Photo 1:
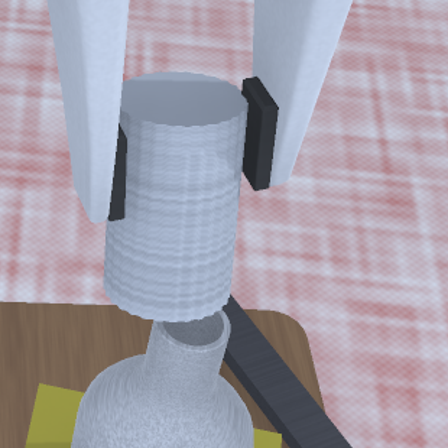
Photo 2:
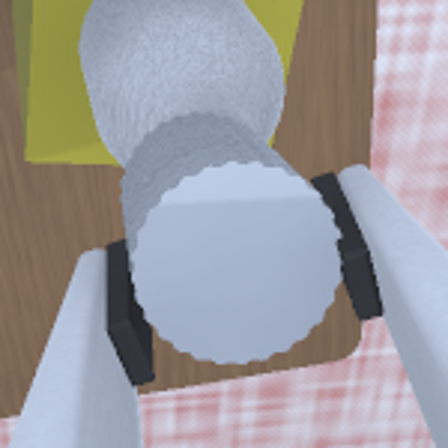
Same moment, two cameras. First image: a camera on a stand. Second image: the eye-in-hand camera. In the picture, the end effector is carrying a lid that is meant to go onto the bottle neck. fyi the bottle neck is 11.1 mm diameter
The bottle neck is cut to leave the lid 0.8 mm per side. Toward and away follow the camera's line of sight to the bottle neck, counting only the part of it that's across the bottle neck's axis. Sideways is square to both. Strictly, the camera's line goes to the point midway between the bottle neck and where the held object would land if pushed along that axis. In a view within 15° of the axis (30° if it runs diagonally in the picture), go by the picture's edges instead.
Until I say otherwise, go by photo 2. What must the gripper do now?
Swing the lid's tail end 16° farther from the camera, pivoting on its leading end. Move the lid 4 mm right and 3 mm farther from the camera. Then guide it straight on.
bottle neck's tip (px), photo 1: (192, 322)
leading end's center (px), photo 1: (166, 288)
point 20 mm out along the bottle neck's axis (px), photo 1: (217, 227)
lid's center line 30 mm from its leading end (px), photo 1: (179, 101)
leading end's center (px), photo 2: (198, 189)
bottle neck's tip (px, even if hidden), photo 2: (228, 182)
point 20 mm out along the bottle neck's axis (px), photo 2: (269, 270)
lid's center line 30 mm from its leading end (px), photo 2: (236, 265)
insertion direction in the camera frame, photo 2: [-0.11, -0.59, 0.80]
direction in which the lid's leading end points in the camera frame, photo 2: [-0.01, -0.36, 0.93]
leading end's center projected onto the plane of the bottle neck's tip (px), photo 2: (191, 171)
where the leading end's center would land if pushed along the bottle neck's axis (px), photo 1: (161, 309)
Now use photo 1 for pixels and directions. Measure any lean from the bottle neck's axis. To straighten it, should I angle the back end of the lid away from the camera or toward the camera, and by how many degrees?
Toward the camera, 15 degrees
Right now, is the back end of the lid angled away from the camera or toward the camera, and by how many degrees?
Away from the camera, 15 degrees
